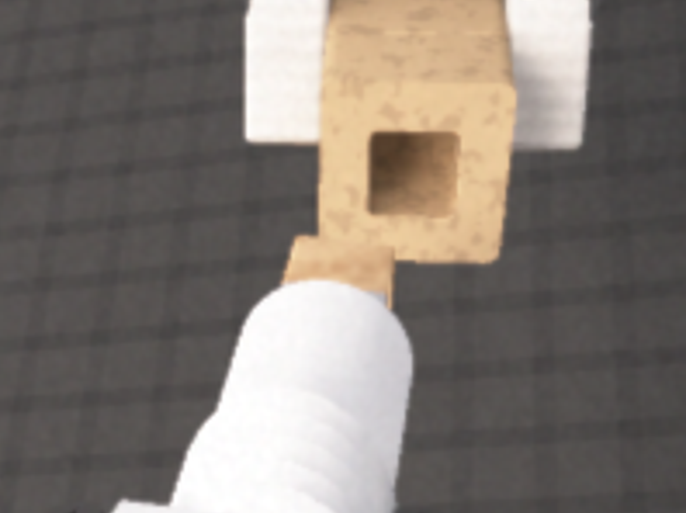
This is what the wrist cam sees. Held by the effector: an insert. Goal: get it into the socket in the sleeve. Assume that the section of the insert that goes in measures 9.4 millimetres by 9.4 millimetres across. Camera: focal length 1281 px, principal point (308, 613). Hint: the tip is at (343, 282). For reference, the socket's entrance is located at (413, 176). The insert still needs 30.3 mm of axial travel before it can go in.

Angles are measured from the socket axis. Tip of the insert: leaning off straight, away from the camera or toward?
Toward
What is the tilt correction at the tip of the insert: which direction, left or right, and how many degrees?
Left, 5°
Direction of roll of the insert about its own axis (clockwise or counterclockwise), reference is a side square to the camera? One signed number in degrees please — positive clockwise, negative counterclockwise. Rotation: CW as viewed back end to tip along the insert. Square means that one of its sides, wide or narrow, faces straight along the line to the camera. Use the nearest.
-8
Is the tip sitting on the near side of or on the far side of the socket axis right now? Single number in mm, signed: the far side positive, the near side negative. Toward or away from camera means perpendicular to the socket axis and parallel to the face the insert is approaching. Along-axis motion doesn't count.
-4.0
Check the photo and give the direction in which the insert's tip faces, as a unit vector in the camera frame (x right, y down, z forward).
[0.15, -0.72, 0.68]
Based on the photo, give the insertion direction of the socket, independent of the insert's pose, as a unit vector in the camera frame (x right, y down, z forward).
[0.06, -0.71, 0.71]
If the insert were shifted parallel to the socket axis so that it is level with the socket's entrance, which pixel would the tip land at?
(354, 140)
